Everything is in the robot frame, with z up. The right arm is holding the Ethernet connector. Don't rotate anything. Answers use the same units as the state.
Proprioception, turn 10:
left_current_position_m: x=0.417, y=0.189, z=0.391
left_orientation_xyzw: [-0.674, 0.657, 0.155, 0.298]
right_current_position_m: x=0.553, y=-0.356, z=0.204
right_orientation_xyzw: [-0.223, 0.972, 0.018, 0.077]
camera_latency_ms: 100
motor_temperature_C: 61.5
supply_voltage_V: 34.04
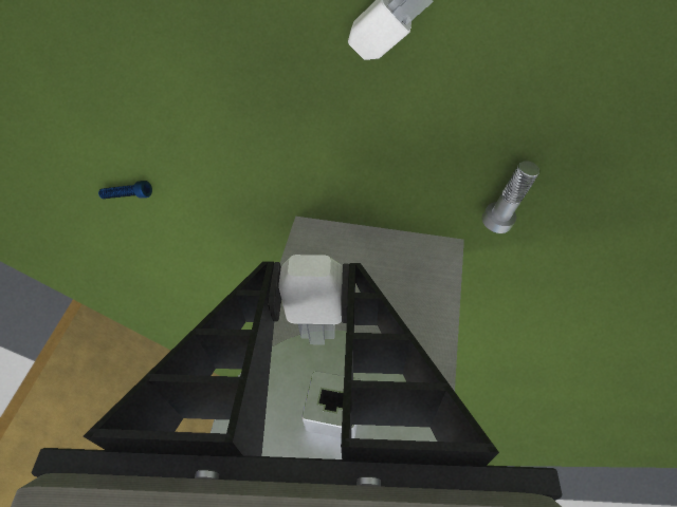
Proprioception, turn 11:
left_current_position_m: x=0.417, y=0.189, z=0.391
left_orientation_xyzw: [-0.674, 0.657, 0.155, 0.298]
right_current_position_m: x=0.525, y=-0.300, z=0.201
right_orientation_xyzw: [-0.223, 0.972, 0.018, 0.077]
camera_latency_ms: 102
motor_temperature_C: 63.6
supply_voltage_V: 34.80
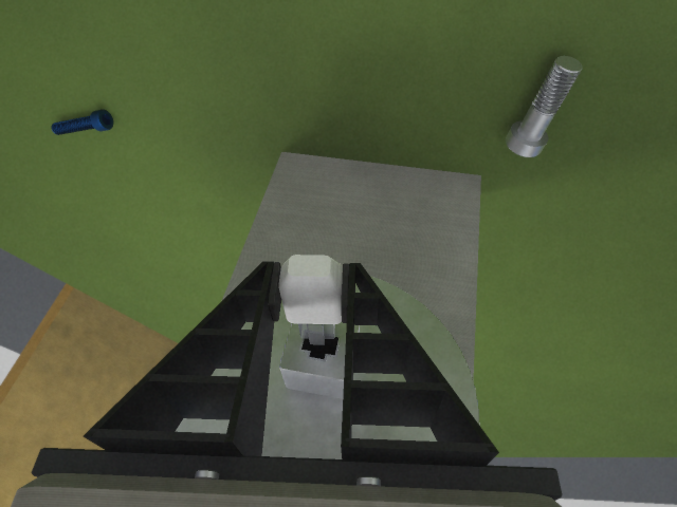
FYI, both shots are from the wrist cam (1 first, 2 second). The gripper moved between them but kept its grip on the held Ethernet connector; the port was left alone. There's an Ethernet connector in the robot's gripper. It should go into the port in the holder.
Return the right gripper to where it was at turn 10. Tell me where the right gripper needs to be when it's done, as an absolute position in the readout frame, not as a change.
x=0.553, y=-0.356, z=0.204

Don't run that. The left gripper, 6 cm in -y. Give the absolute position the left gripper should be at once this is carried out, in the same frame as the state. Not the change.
x=0.417, y=0.129, z=0.391
